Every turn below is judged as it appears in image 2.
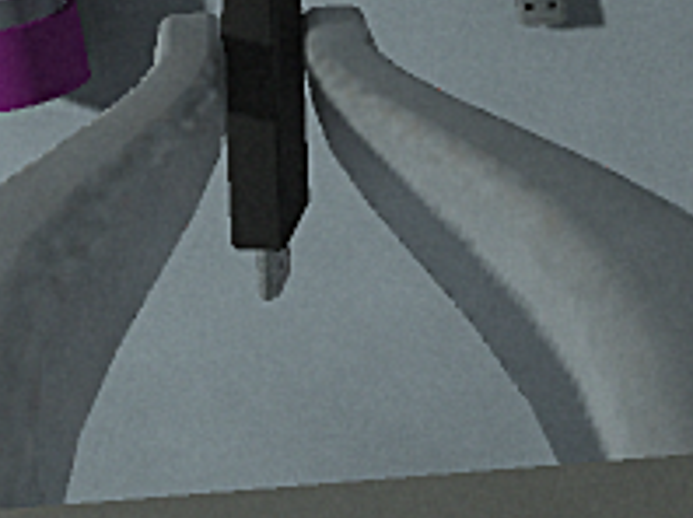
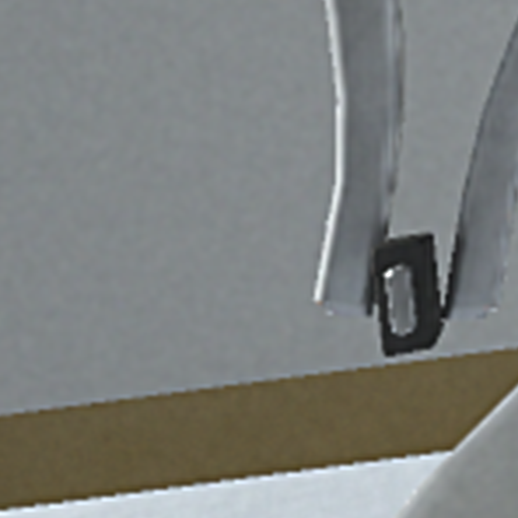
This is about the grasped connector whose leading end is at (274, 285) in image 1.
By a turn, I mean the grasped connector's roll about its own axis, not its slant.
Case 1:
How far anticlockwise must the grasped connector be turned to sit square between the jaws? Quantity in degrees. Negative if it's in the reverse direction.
-14
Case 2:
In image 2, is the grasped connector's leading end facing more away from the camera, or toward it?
toward
